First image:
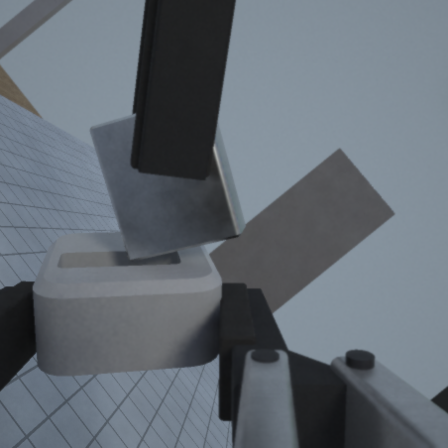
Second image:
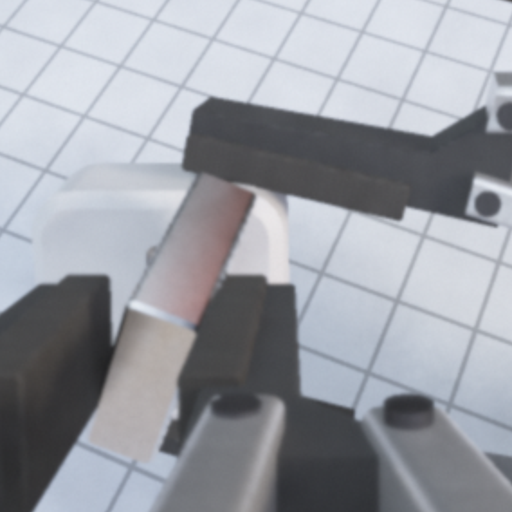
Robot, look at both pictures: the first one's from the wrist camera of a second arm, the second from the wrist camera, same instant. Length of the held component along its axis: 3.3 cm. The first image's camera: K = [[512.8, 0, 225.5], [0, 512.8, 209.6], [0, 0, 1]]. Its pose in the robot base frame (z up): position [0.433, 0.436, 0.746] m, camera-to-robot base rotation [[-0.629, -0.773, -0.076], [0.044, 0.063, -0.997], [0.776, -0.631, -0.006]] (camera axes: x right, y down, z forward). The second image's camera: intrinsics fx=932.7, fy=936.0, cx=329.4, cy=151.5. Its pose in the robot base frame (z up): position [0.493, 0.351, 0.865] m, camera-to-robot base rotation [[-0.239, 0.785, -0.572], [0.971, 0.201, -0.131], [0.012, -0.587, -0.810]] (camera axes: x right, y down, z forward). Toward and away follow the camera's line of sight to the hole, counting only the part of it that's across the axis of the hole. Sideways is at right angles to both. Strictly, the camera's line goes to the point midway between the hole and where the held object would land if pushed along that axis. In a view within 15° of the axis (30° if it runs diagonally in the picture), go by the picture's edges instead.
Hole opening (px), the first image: [120, 258]

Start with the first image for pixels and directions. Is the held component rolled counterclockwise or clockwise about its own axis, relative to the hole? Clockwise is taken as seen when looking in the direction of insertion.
Clockwise

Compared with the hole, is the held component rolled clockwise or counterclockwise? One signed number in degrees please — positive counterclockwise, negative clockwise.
-21

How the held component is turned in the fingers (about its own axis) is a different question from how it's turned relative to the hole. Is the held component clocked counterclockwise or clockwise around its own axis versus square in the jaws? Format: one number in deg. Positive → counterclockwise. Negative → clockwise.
-19
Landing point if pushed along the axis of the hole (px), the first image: [188, 263]
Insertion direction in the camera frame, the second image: [0.00, -0.25, 0.97]
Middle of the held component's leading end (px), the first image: [188, 244]
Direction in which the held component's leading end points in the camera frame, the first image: [0.26, 0.96, 0.13]
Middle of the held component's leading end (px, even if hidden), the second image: [205, 247]
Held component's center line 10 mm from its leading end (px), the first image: [177, 204]

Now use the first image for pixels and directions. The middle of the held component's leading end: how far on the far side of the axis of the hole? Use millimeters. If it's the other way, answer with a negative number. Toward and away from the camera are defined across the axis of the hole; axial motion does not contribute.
-4.1
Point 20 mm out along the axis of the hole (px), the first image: [119, 177]
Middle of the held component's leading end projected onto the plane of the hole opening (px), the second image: [208, 237]
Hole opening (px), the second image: [181, 325]

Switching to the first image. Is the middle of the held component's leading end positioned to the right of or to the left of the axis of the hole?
Right

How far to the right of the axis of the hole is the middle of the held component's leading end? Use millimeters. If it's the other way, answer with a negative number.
16.3
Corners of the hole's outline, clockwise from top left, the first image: [61, 252], [176, 249], [182, 263], [56, 268]

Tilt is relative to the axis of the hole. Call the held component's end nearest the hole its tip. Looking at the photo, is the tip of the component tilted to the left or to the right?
To the right.

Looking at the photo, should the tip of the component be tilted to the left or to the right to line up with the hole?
To the left.
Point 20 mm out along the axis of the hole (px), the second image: [161, 382]

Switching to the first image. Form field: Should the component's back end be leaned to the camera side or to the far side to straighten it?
The back end should be leaned 8° to the camera side.

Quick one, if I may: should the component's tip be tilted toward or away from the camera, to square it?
Away
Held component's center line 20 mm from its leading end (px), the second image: [168, 328]

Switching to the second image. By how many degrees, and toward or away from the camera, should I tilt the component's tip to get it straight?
18 degrees, away from the camera.

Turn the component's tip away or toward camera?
away
